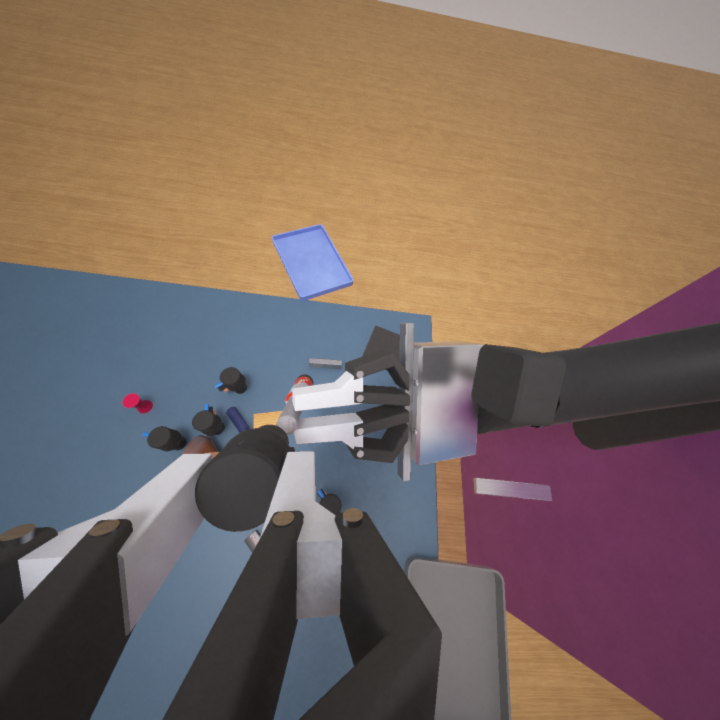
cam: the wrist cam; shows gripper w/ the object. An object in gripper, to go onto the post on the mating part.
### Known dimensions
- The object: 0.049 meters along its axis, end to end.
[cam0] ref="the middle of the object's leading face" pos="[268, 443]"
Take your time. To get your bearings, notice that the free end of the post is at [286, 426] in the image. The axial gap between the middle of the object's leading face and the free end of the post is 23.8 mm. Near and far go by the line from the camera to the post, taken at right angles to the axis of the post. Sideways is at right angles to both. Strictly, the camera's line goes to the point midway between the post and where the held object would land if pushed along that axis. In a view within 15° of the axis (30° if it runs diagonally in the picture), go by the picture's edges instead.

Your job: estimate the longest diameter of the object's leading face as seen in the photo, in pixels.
41 px
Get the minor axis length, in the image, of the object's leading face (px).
38 px
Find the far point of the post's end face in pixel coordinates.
[283, 432]
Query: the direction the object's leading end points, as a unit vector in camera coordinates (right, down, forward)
[-0.17, -0.01, 0.99]
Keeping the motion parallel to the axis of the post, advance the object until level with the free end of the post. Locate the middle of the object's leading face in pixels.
[278, 424]
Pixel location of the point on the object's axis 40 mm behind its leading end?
[247, 479]
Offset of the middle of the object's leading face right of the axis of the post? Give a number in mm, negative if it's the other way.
-4
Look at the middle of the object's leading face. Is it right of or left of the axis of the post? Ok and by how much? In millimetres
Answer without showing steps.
Left, 4 mm
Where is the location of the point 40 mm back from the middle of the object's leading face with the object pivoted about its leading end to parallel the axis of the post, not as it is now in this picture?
[242, 495]
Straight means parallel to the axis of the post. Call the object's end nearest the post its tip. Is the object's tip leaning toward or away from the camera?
It's leaning away from the camera.
